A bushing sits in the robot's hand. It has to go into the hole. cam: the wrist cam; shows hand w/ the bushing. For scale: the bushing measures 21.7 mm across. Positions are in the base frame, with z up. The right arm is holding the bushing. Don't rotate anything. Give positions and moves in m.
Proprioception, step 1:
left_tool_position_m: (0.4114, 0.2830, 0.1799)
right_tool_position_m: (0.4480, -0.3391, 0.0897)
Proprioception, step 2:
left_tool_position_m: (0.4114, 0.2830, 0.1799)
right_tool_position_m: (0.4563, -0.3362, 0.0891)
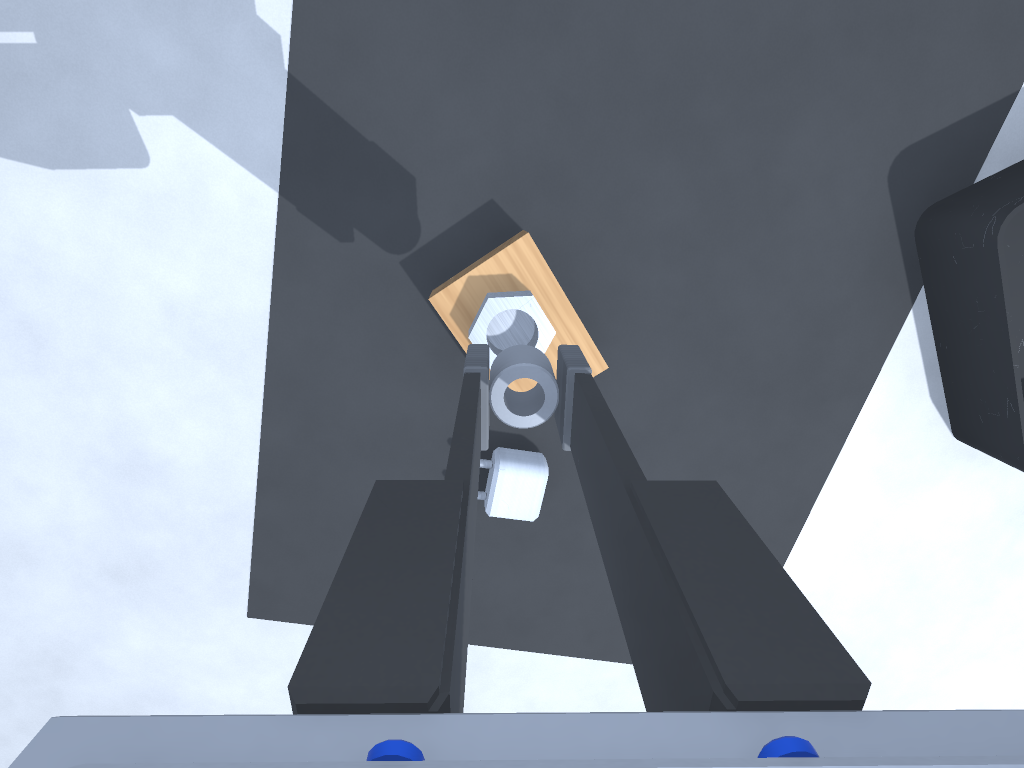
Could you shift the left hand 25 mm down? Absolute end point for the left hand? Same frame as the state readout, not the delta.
(0.4114, 0.2830, 0.1549)
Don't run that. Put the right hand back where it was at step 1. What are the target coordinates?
(0.4480, -0.3391, 0.0897)
